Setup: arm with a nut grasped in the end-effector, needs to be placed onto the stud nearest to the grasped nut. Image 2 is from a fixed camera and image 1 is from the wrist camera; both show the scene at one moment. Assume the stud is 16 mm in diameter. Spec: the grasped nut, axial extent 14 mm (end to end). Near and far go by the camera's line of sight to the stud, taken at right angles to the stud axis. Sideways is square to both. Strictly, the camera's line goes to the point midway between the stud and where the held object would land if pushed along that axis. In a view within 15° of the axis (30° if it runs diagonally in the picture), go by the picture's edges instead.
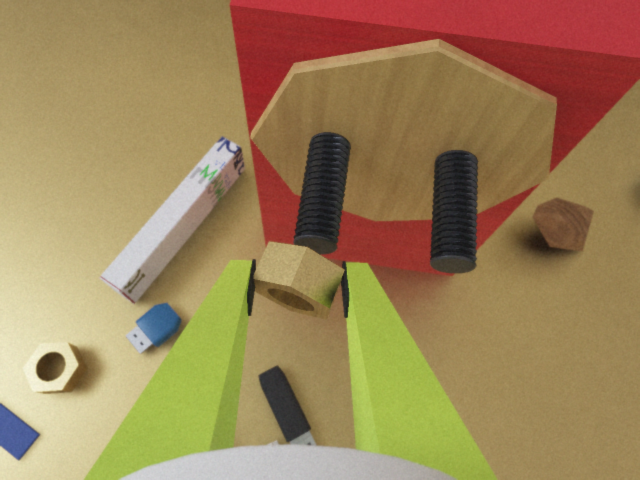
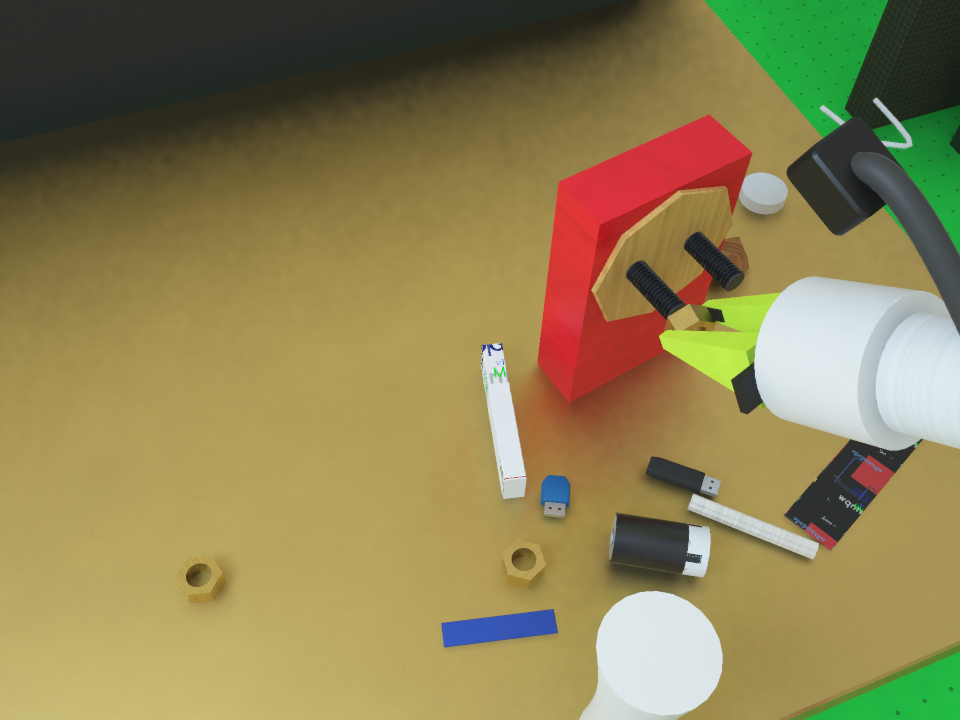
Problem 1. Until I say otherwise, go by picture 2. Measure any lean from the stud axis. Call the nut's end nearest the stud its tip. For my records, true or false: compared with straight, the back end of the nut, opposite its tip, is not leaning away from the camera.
True

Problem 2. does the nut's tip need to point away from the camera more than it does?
no

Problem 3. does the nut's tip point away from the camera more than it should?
yes

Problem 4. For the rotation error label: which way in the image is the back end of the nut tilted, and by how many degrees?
Left, 11°

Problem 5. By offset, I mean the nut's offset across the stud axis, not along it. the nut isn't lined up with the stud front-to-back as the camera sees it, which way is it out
forward, toward the camera
